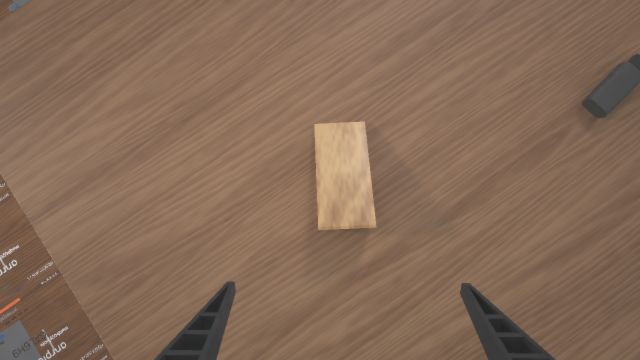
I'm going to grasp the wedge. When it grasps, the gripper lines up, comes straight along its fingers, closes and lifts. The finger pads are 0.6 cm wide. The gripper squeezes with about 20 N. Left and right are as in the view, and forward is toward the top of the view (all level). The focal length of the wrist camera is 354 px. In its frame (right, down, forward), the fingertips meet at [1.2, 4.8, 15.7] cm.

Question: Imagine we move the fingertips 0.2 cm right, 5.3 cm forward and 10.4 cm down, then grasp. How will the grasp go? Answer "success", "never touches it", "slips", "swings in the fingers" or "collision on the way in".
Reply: success

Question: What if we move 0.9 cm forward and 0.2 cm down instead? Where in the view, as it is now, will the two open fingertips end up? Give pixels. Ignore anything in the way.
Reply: [237, 265] and [458, 266]

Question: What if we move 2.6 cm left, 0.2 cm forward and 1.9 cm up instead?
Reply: [156, 290] and [411, 292]

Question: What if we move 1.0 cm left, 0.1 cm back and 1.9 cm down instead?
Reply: [223, 281] and [425, 282]

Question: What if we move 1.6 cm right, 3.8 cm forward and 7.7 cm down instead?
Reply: [289, 204] and [438, 204]

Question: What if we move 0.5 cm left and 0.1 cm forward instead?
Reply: [224, 283] and [449, 284]

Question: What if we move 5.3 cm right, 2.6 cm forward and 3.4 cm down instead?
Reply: [348, 225] and [534, 226]

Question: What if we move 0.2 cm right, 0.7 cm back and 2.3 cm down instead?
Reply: [251, 291] and [448, 292]

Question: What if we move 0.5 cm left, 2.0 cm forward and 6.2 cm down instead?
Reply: [252, 233] and [412, 234]
